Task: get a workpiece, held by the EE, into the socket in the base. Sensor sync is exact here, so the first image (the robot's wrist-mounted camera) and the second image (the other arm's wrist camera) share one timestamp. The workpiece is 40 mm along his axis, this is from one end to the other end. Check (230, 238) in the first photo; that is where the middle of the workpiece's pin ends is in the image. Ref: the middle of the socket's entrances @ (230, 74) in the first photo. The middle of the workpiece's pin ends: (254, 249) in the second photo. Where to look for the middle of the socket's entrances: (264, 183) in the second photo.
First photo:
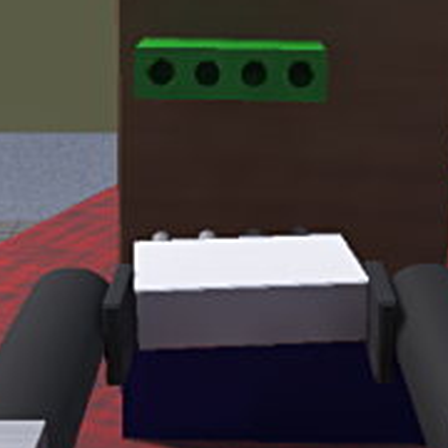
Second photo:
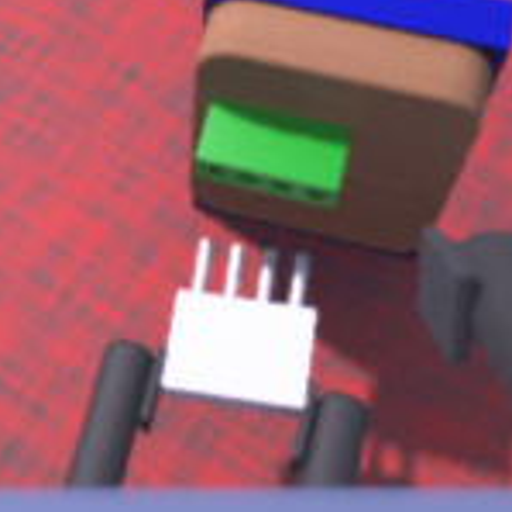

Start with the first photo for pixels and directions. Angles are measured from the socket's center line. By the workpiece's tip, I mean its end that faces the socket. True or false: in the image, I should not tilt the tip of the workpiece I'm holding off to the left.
True
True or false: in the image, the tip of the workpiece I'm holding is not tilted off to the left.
False
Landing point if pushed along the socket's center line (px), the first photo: (230, 233)
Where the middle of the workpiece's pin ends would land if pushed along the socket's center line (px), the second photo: (257, 236)
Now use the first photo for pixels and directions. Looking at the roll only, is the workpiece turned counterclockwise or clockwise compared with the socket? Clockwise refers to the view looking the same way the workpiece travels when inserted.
Counterclockwise
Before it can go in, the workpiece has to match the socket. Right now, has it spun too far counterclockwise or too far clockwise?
counterclockwise
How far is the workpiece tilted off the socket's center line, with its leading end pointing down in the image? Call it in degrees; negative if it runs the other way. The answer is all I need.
0.0
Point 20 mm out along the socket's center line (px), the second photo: (244, 260)
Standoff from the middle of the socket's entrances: 3.7 mm
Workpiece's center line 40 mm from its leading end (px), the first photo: (253, 315)
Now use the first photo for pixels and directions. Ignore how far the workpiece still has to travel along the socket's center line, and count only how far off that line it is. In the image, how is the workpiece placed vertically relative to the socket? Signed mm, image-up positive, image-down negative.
-28.3 mm
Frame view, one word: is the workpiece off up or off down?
down
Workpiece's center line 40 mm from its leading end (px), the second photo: (231, 402)
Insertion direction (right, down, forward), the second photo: [0.28, -0.88, 0.38]
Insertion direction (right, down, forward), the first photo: [0.04, -0.32, 0.95]
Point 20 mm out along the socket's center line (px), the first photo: (228, 90)
